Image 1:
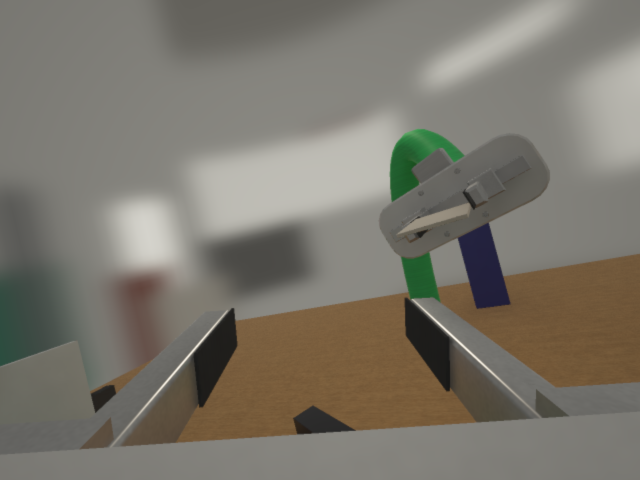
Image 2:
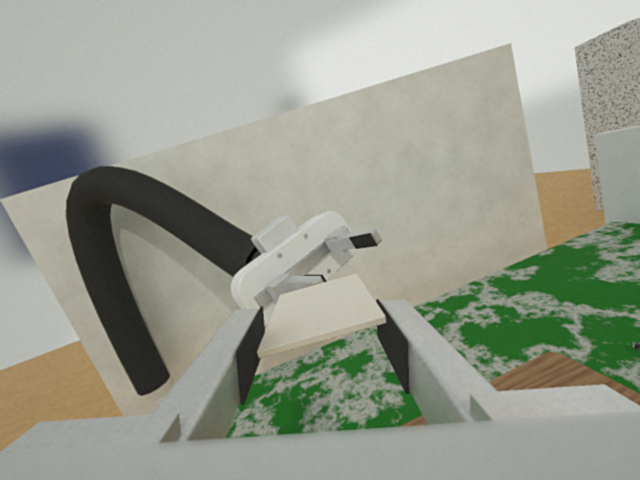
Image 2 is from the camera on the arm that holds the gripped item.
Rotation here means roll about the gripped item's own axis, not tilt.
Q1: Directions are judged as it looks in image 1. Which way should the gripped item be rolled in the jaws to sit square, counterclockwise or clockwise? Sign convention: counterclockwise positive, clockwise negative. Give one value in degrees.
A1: 13
